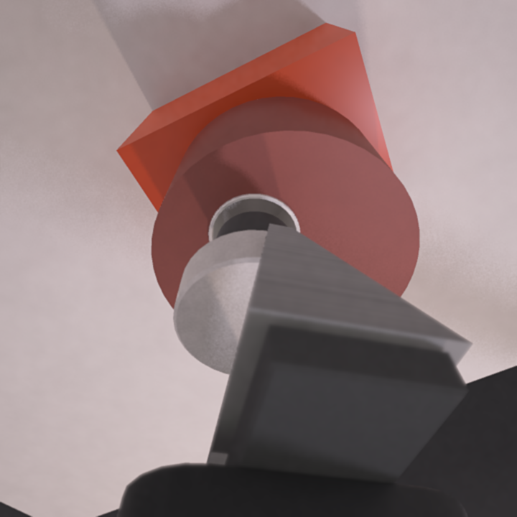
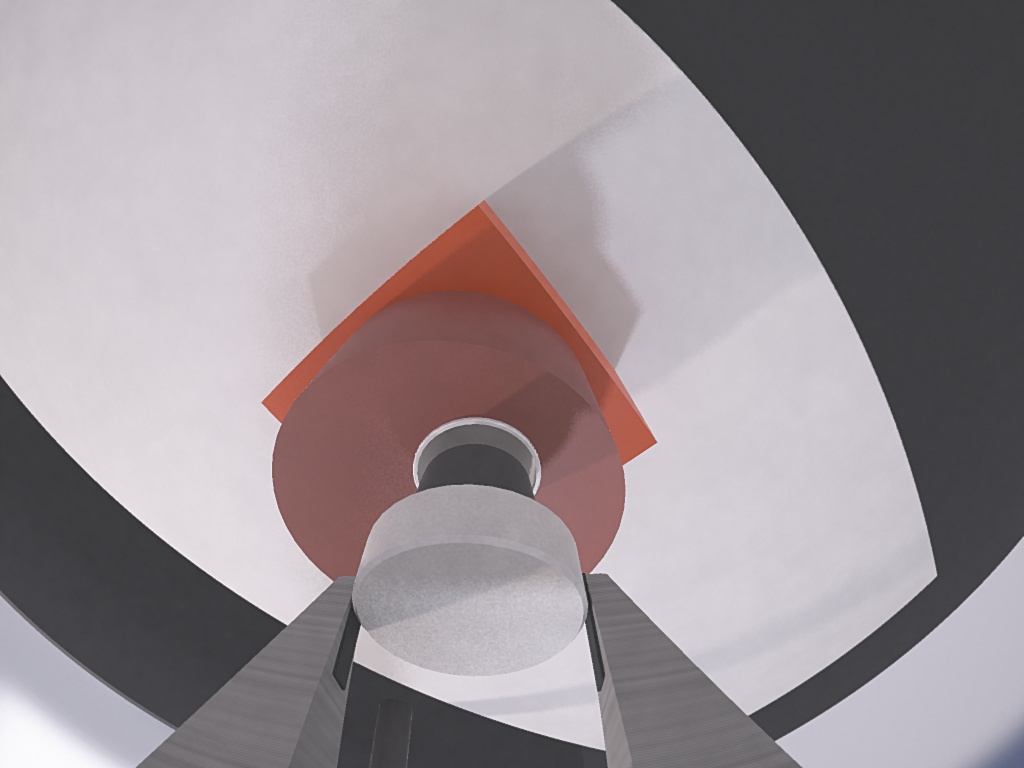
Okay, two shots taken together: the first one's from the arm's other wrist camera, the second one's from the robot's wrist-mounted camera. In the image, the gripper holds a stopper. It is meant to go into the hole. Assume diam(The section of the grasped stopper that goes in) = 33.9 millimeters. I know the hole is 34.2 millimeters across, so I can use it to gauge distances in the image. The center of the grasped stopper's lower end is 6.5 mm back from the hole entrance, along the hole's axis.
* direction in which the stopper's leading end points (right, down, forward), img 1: [-0.01, -0.56, 0.83]
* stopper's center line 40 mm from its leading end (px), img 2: [469, 605]
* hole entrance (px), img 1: [254, 237]
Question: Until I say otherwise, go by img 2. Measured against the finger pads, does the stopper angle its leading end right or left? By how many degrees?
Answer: 0°
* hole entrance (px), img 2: [476, 476]
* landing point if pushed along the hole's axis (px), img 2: [476, 476]
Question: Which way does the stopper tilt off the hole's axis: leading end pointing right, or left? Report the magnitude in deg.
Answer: 0°
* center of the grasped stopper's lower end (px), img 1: [254, 246]
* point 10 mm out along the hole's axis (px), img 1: [254, 250]
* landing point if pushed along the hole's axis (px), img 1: [254, 237]
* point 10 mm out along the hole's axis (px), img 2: [475, 497]
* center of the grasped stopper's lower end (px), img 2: [475, 490]
